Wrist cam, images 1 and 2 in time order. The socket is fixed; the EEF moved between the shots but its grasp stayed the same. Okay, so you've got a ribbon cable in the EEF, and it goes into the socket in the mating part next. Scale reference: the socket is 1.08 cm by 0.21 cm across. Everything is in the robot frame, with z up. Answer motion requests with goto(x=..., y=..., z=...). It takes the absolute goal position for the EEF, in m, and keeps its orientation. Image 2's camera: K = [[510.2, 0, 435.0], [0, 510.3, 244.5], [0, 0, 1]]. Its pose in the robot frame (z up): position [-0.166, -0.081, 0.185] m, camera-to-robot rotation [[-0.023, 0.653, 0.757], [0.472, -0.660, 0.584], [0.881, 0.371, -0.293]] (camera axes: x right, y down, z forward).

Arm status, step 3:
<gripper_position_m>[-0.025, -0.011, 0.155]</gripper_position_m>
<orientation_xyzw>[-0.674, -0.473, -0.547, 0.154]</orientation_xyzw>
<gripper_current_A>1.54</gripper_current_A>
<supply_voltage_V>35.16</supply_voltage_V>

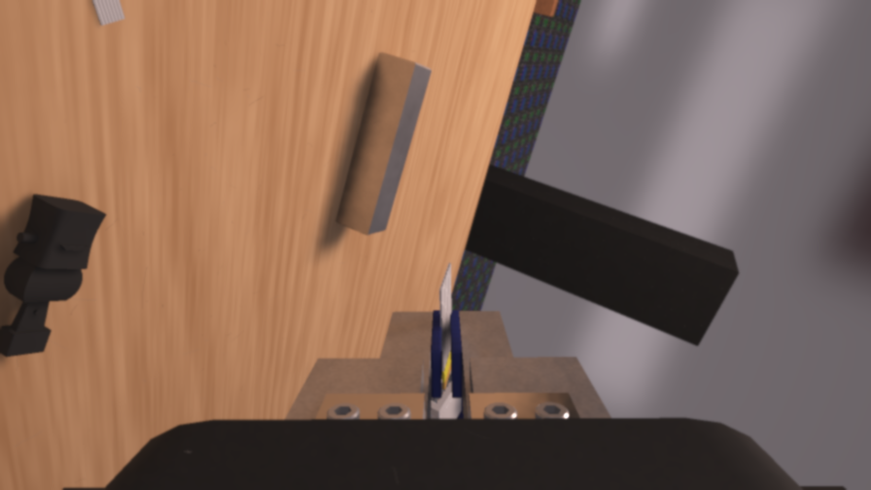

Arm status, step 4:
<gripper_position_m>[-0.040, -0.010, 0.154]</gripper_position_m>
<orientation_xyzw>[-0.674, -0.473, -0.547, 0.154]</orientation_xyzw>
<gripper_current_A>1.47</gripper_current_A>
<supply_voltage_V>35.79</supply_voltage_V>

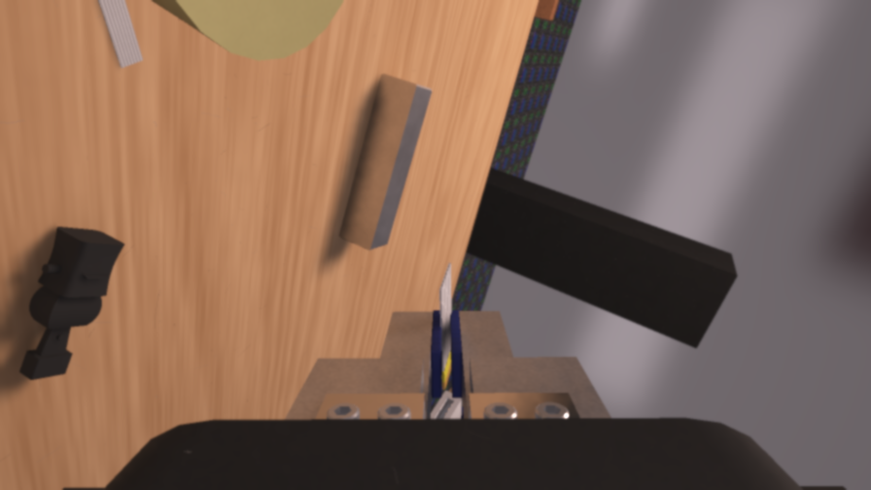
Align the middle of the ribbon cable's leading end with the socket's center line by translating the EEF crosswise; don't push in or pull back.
goto(x=-0.040, y=-0.011, z=0.153)
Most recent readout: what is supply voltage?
35.79 V
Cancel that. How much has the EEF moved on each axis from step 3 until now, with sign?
[-0.015, 0.001, -0.001]
